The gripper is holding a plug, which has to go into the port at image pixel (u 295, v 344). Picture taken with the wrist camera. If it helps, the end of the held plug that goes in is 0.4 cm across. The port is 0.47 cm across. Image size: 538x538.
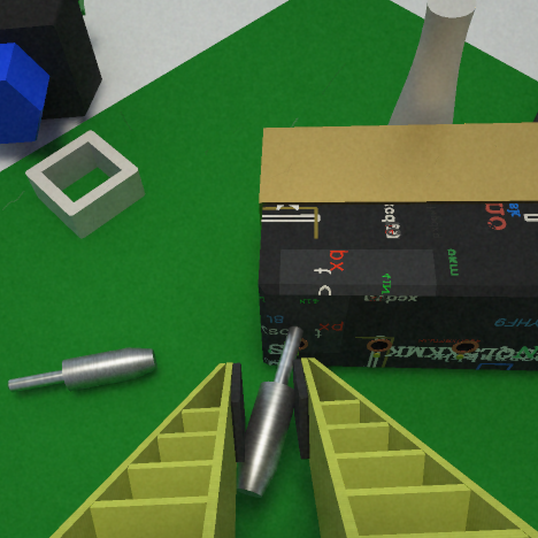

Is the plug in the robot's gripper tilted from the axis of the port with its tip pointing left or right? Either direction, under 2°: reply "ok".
right
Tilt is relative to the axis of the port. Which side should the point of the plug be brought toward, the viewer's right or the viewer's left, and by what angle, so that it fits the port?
The viewer's left, 13°
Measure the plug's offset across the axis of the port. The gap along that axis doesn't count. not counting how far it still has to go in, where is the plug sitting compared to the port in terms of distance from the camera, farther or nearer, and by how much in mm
nearer, 10.4 mm
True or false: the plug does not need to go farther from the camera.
False
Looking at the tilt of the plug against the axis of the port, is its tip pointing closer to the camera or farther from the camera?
closer
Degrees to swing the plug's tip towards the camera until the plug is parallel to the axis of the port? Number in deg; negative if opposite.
-4
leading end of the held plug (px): [296, 328]
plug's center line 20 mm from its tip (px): [276, 397]
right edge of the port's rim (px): [304, 344]
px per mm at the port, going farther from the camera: 1.8
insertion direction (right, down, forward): [0.07, -0.90, 0.43]
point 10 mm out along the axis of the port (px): [295, 375]
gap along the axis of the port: 1.4 mm
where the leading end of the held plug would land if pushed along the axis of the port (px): [296, 324]
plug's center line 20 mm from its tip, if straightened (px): [295, 397]
